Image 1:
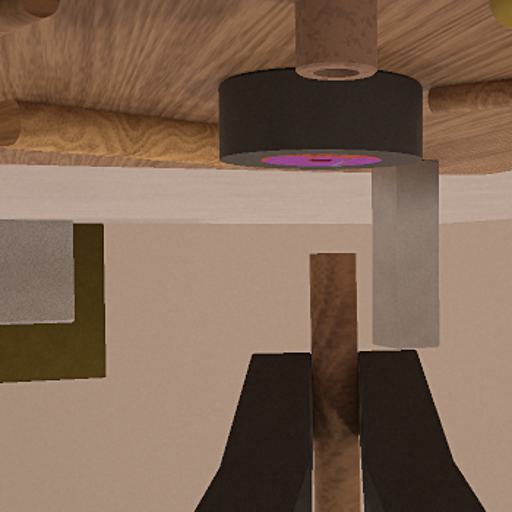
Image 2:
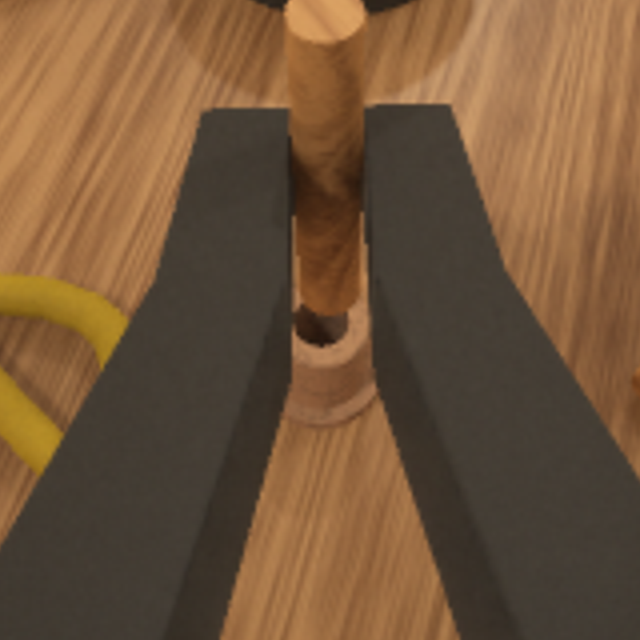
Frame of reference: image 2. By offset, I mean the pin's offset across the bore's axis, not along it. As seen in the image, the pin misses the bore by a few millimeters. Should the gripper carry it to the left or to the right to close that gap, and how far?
To the left, 1.1 mm

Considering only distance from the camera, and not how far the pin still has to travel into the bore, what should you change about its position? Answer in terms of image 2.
Move it farther from the camera
